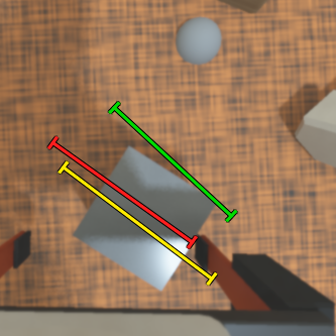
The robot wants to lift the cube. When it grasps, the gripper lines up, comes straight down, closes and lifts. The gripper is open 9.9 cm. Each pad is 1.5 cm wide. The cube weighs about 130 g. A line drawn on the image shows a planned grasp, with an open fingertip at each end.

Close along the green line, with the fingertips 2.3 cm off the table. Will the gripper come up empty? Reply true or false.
true
